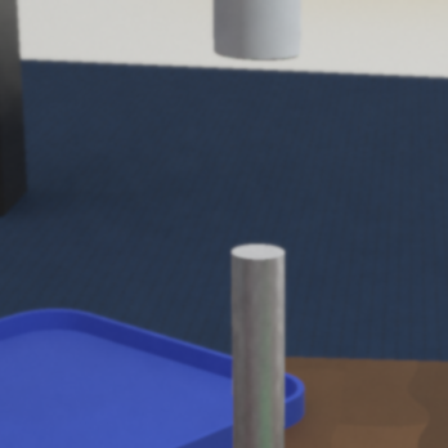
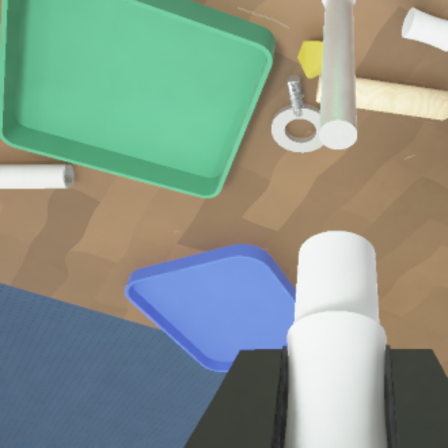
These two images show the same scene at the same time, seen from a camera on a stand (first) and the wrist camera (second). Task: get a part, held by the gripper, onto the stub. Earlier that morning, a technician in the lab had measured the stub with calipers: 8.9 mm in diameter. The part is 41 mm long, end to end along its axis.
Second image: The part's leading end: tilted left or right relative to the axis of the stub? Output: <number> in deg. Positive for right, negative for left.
0
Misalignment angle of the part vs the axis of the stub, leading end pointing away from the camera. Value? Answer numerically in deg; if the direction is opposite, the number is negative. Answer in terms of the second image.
0
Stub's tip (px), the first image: (258, 251)
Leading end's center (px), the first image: (257, 53)
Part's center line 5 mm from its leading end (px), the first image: (257, 22)
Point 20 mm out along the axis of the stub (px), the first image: (257, 135)
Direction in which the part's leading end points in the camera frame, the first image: [-0.05, 0.94, 0.34]
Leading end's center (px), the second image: (337, 254)
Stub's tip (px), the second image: (338, 135)
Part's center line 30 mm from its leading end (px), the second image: (336, 428)
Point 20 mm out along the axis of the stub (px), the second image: (337, 199)
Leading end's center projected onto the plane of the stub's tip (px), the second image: (338, 135)
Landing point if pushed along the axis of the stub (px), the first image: (258, 251)
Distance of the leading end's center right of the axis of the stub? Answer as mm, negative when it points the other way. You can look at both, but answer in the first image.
0.0
